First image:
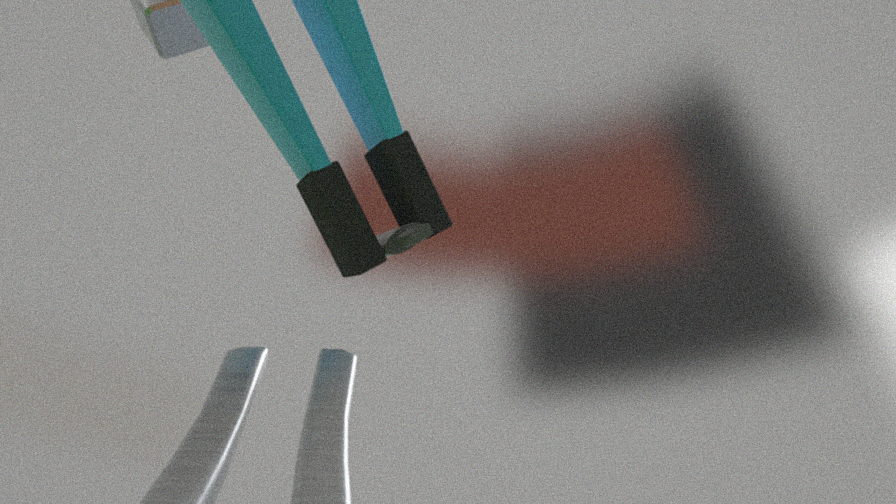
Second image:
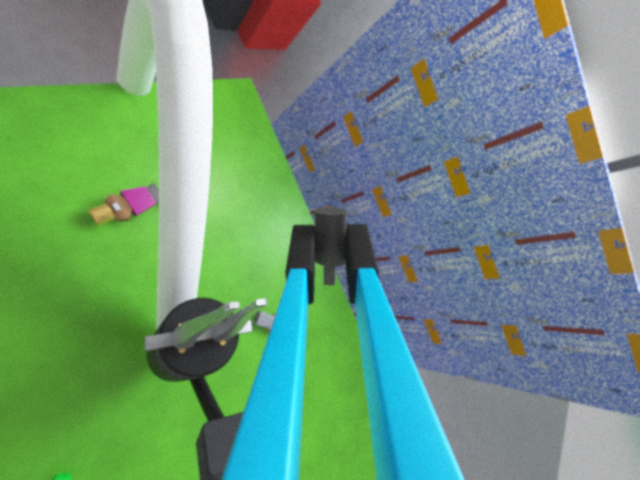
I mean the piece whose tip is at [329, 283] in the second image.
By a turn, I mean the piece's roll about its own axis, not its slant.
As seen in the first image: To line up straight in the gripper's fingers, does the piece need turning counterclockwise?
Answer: No
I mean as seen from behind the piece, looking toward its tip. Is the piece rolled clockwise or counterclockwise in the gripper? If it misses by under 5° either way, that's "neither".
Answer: Clockwise
